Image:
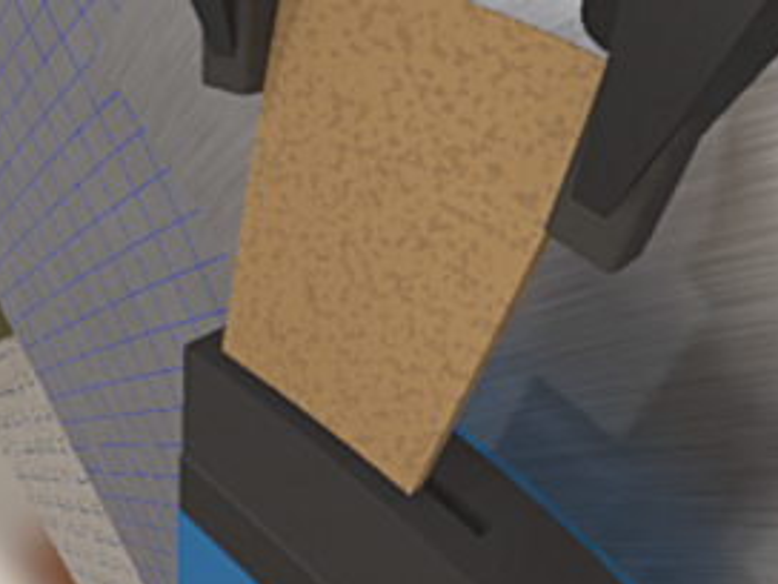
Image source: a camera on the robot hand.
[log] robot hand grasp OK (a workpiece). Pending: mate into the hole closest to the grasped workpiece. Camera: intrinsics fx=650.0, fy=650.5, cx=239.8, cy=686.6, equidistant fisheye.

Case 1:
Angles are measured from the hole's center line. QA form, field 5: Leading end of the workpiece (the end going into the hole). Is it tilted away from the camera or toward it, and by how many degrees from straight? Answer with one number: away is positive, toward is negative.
-2°

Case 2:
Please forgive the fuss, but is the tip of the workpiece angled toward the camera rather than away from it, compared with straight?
Yes

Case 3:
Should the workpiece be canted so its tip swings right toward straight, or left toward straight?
Right

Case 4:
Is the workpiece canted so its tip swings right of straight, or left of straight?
Left

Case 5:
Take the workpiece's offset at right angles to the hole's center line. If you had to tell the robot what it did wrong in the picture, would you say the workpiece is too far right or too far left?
I'd say it's too far left.

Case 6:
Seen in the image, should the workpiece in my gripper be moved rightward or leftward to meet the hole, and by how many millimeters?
Rightward, 16.3 mm

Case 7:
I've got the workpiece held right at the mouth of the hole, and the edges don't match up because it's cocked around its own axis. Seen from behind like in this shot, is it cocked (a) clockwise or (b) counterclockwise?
b

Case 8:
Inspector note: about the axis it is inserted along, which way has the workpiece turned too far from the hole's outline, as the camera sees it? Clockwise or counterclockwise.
counterclockwise
